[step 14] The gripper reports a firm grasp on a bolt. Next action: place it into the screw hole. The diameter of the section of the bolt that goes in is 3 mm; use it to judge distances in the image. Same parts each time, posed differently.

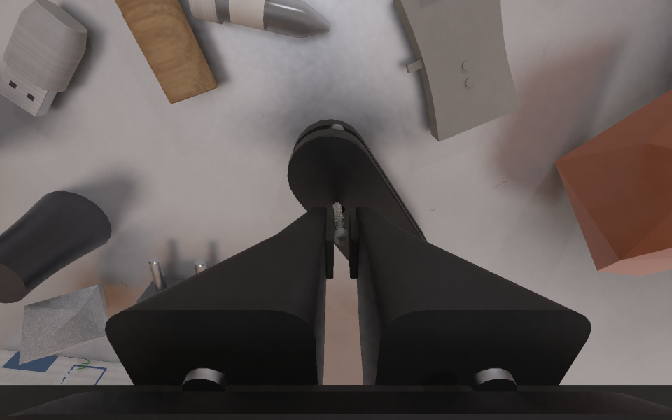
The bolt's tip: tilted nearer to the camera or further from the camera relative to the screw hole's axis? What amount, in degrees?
1.5° further
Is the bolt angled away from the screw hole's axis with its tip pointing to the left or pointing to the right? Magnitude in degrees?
2.5° left
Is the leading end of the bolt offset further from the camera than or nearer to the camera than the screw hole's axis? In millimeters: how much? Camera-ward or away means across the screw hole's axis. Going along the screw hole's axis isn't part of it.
2 mm nearer
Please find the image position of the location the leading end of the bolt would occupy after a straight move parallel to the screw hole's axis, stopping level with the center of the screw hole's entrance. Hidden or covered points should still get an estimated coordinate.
(336, 205)

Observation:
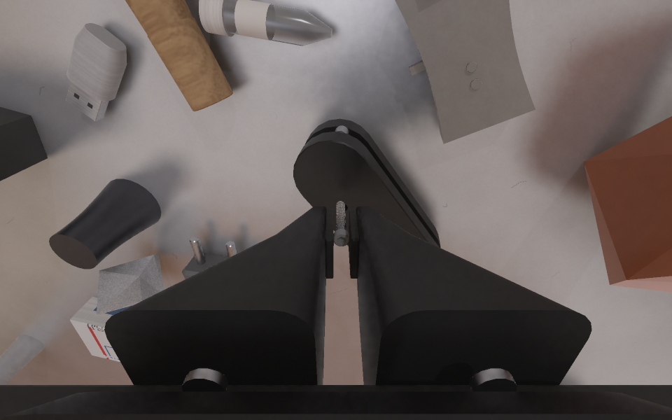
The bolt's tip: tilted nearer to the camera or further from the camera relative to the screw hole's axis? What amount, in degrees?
7.1° further
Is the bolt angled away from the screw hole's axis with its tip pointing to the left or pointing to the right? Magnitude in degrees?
7.4° left
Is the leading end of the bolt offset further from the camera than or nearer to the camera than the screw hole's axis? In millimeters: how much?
5 mm nearer
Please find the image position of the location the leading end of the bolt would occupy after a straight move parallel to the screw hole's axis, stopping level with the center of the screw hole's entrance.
(342, 195)

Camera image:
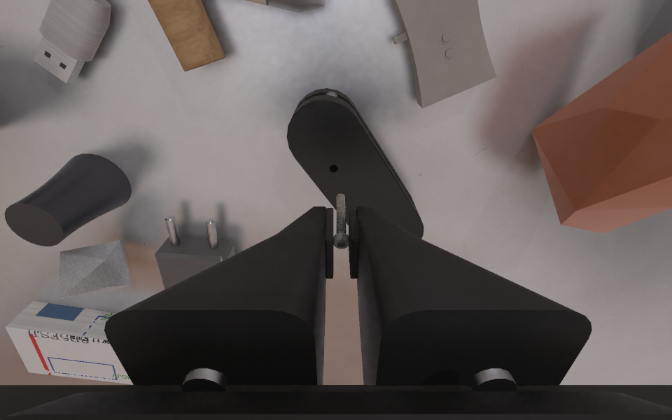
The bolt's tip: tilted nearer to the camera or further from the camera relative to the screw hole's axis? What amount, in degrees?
11.6° nearer
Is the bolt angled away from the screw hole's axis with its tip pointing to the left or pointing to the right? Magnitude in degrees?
0.2° right
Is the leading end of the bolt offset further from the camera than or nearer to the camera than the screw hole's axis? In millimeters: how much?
1 mm further
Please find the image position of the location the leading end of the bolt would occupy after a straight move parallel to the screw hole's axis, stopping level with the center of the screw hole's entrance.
(340, 171)

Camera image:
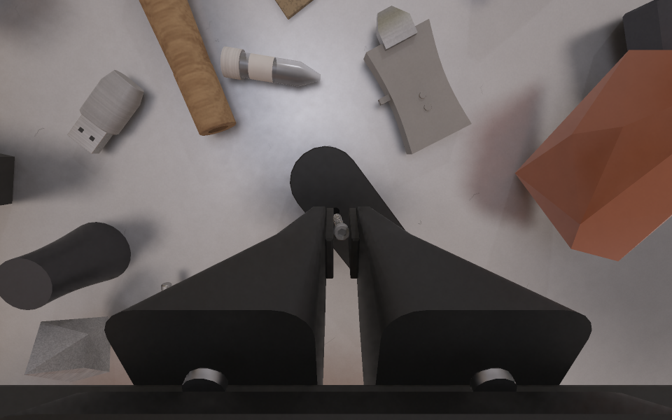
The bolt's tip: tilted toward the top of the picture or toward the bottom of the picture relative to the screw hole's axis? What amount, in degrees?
0.1° down
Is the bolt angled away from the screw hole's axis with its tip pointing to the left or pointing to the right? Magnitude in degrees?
1.9° left
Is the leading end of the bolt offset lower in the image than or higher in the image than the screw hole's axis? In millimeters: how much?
1 mm higher
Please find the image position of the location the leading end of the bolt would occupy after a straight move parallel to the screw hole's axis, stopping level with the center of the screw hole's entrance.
(335, 209)

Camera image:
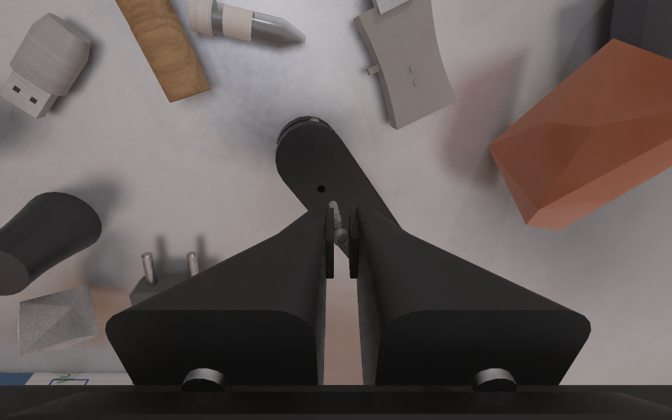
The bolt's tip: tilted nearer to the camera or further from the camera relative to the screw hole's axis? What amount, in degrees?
4.6° nearer
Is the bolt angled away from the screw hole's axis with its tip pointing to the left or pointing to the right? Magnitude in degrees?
2.7° right
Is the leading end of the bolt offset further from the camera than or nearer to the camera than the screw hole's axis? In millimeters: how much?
2 mm nearer
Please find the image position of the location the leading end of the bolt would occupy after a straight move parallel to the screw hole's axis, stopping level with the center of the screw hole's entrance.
(324, 182)

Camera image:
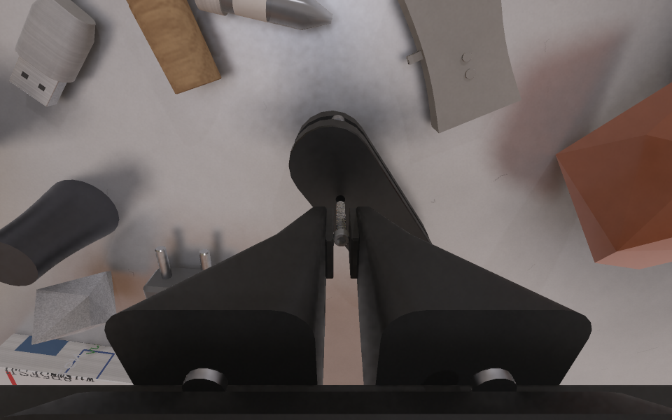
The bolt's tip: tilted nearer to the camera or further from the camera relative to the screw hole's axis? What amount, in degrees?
0.0°
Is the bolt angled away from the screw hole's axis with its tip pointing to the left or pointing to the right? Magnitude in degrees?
0.0°
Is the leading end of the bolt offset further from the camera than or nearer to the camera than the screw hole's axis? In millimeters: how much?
0 mm
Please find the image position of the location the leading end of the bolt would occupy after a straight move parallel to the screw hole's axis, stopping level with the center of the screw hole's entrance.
(340, 199)

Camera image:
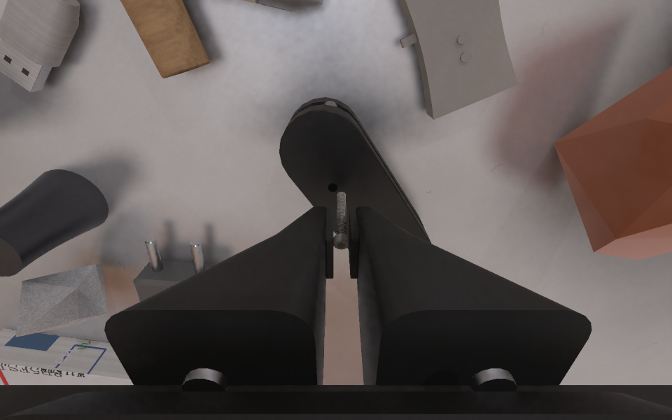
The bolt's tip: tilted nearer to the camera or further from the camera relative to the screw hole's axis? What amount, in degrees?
16.8° nearer
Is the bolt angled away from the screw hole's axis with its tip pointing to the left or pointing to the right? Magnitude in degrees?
0.9° right
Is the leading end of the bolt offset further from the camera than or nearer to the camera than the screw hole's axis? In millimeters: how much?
1 mm further
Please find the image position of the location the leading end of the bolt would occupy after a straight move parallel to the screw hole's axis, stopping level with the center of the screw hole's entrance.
(341, 189)

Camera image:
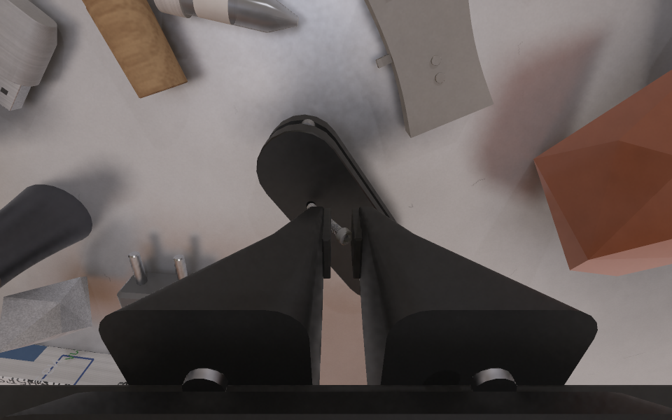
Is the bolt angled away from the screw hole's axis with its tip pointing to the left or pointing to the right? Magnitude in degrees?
33.8° left
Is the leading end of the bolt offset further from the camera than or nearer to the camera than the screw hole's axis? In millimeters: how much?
1 mm nearer
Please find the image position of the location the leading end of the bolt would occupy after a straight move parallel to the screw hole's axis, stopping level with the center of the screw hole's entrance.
(311, 202)
